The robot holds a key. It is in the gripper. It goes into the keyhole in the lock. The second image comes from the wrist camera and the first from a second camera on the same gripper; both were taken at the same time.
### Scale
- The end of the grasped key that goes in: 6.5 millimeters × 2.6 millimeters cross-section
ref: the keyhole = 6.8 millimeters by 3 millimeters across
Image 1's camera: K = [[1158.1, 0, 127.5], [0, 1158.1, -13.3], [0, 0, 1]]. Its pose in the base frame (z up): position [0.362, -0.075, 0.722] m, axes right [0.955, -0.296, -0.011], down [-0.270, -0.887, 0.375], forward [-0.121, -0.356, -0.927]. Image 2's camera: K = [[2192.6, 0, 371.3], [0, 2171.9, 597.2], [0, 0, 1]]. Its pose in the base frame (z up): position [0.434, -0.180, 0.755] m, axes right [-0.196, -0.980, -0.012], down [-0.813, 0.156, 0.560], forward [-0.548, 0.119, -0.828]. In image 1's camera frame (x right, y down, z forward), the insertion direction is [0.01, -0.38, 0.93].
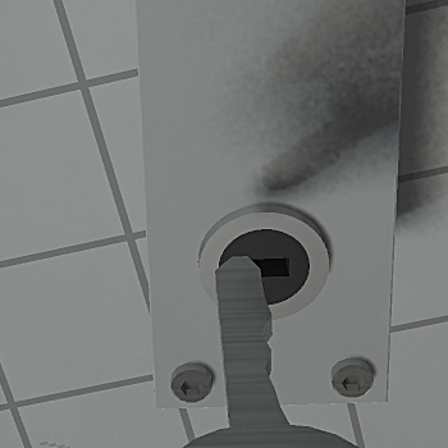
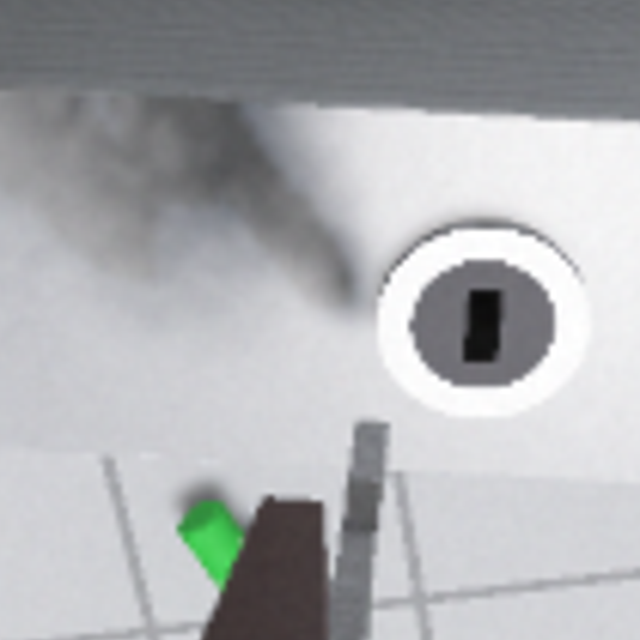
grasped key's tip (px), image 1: (239, 265)
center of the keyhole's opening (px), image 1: (264, 267)
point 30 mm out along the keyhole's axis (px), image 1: (289, 427)
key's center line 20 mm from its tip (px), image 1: (253, 367)
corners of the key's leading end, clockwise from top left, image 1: (231, 256), (247, 256), (247, 274), (232, 275)
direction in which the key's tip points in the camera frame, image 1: [0.02, -0.32, 0.95]
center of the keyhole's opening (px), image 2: (483, 325)
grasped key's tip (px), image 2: (373, 430)
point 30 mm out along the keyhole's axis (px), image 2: (495, 512)
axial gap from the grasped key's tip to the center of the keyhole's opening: 11.7 mm
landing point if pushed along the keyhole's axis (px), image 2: (374, 363)
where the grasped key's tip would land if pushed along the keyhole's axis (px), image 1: (233, 213)

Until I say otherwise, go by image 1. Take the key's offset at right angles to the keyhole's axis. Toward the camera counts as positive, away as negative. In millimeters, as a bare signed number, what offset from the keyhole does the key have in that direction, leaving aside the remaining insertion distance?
9.3

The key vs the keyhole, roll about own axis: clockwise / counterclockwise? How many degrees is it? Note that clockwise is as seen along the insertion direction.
0 deg

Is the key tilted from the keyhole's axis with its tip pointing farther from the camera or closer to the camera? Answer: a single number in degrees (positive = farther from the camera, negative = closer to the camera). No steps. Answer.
3

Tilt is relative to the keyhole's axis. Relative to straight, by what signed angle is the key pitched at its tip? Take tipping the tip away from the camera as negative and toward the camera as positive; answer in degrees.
-3°

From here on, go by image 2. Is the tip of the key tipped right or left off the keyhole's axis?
right

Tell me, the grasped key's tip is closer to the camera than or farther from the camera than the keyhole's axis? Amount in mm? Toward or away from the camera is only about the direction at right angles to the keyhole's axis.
3.3 mm farther

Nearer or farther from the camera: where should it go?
nearer
